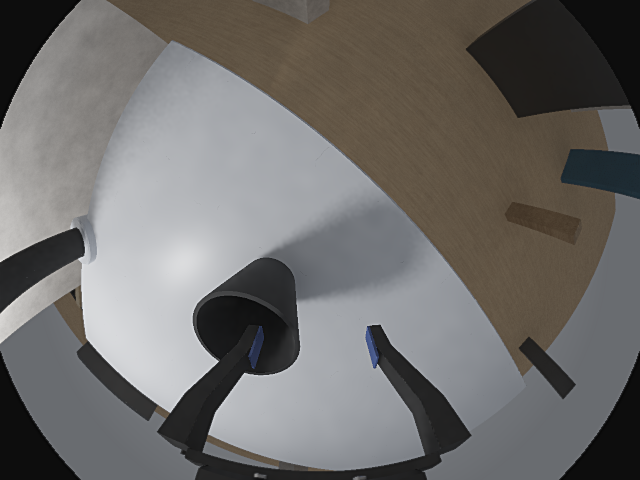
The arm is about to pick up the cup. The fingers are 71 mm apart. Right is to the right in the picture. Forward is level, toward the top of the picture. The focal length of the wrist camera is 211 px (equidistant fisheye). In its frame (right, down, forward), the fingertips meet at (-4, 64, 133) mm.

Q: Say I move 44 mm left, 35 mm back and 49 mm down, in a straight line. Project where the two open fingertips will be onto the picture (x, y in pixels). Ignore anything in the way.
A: (237, 323) and (307, 327)

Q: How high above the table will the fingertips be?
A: 50 mm

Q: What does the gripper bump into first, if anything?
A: The cup

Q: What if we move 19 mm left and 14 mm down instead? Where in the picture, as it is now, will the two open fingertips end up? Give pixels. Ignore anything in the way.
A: (243, 317) and (336, 320)

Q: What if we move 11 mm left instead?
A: (248, 330) and (349, 332)
